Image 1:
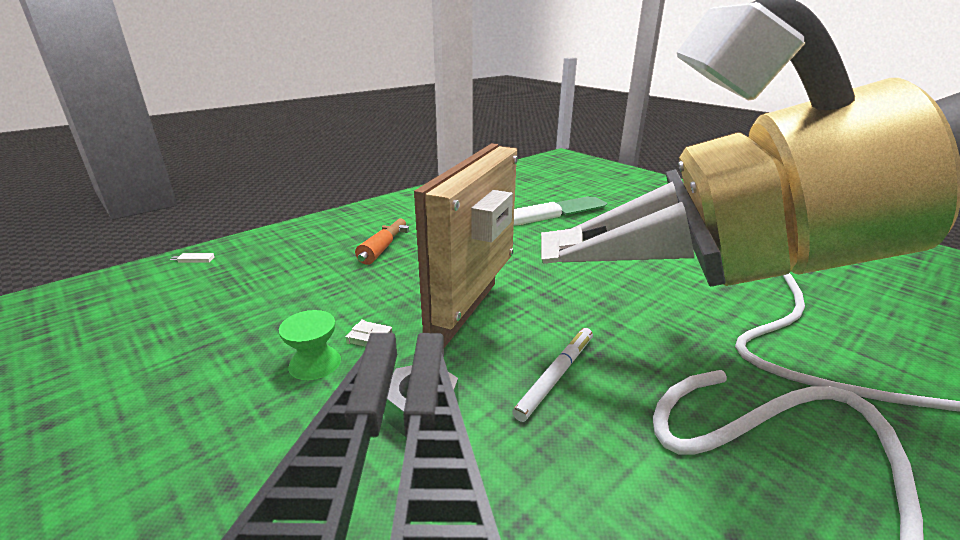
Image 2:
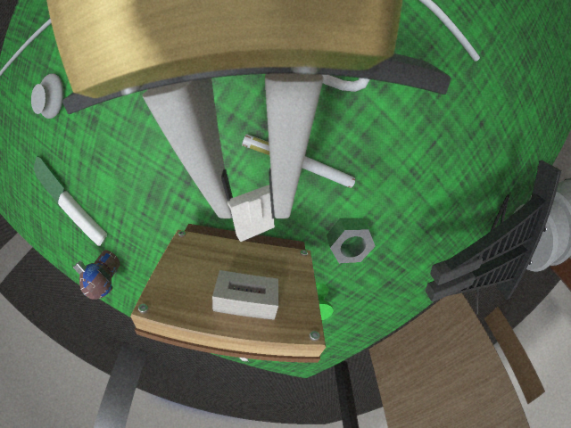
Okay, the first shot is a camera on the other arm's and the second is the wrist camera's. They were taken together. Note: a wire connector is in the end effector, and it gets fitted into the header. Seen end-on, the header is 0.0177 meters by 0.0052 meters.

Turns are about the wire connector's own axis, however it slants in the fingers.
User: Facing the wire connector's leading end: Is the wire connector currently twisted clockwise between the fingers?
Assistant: yes
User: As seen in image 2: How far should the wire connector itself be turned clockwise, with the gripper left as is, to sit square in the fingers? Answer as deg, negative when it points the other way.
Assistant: 31
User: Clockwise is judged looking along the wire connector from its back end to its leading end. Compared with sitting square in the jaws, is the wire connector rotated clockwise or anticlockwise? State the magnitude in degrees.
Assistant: 31° anticlockwise
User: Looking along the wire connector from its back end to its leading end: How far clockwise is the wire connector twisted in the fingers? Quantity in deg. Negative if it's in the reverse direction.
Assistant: -31
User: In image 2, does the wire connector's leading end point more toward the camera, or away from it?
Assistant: away
